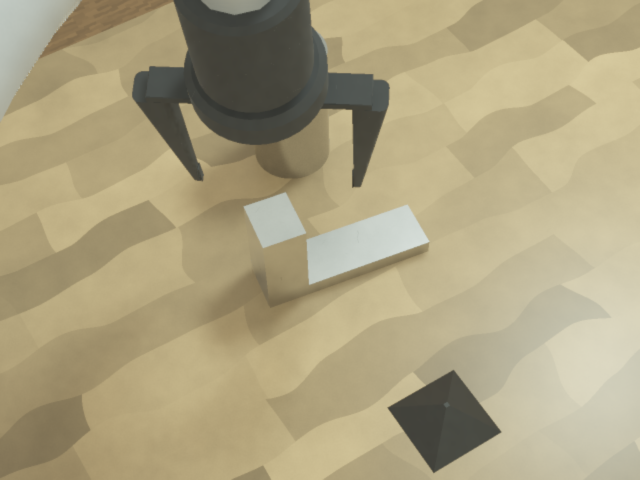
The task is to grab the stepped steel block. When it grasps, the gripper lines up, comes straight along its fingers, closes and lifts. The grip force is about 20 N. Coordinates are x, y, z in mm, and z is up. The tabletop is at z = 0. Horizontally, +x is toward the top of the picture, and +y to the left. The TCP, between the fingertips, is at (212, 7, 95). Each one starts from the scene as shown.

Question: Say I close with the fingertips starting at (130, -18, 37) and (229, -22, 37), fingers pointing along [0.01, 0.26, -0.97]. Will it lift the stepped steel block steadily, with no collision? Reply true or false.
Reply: false

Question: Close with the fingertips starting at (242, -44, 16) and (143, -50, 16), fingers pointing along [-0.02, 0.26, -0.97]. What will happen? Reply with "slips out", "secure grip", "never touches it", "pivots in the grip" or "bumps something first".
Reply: never touches it
